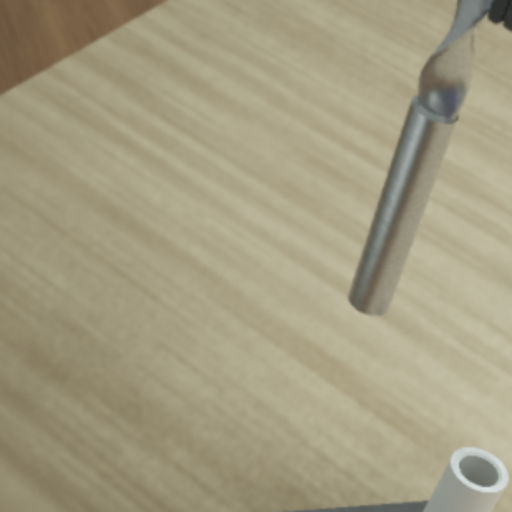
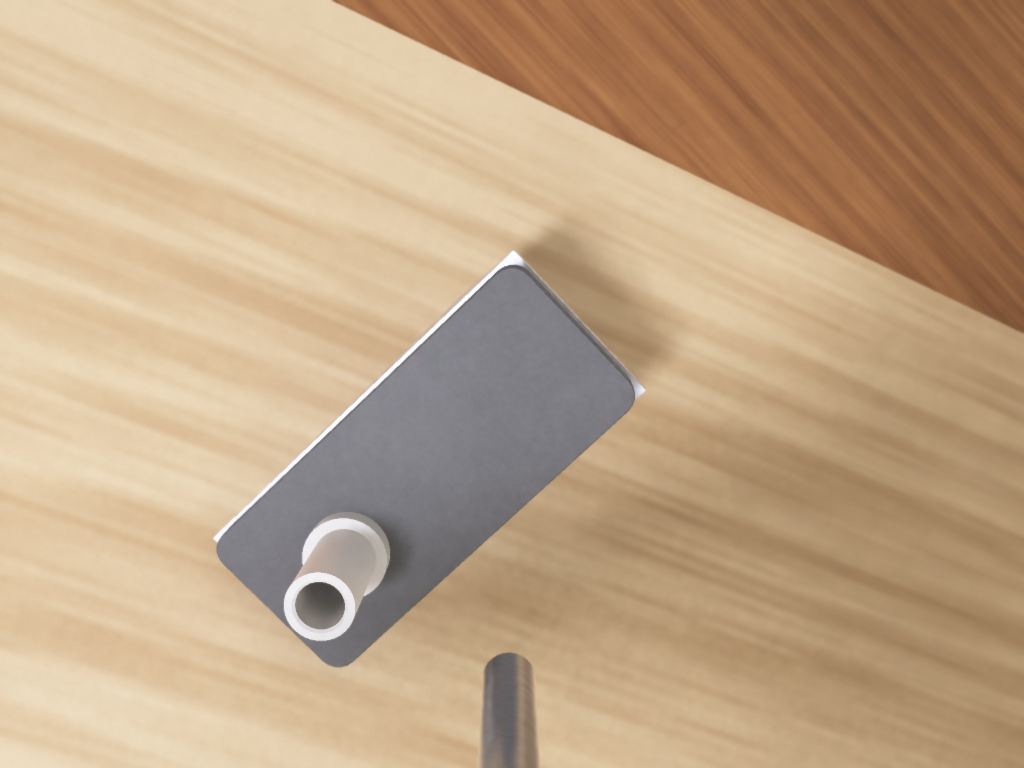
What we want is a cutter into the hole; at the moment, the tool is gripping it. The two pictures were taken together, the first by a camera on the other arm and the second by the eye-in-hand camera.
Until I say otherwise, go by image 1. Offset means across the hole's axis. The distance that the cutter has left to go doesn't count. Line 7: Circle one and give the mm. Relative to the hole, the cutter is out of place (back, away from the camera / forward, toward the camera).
Back, away from the camera, 5.4 mm

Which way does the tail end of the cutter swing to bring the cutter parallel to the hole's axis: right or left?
Right

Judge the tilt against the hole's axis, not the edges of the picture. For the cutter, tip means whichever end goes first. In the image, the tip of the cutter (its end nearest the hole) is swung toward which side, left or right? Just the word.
right

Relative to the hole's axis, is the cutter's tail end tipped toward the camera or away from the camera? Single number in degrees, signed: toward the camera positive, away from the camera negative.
3

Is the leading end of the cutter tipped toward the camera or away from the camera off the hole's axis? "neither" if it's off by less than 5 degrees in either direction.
neither
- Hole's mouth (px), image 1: x=479, y=469
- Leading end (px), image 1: x=367, y=304
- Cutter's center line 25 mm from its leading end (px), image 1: x=407, y=190
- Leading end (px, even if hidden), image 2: x=508, y=675
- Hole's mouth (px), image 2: x=319, y=606
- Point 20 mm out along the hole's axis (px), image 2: x=293, y=656
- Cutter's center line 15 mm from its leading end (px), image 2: x=508, y=718
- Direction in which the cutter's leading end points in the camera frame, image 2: [0.00, -0.13, 0.99]
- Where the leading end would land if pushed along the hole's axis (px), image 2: x=512, y=624
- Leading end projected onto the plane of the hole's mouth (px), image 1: x=336, y=382

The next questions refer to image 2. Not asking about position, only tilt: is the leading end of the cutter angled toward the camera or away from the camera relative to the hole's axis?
Away

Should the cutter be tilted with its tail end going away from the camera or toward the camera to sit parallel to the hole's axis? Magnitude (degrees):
3 degrees away
